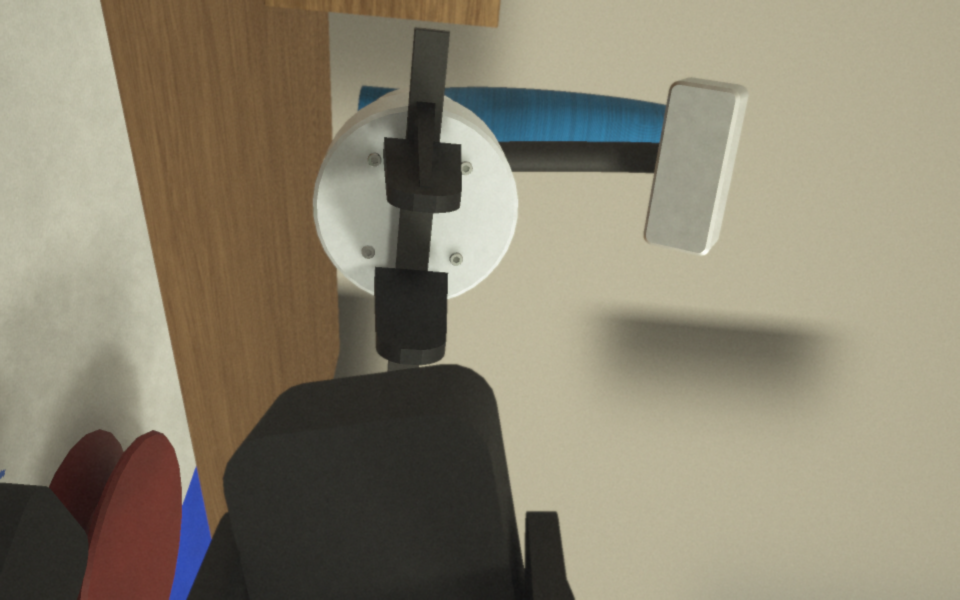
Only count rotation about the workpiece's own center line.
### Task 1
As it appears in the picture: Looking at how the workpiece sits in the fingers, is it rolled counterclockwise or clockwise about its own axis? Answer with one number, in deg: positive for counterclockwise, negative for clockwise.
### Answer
9
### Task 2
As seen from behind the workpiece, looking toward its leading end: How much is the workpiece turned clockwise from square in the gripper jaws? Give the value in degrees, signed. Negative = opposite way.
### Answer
-9
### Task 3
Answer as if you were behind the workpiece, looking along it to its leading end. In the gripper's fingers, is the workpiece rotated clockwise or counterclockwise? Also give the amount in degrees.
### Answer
9° counterclockwise
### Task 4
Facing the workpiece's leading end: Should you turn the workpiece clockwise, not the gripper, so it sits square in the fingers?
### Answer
No
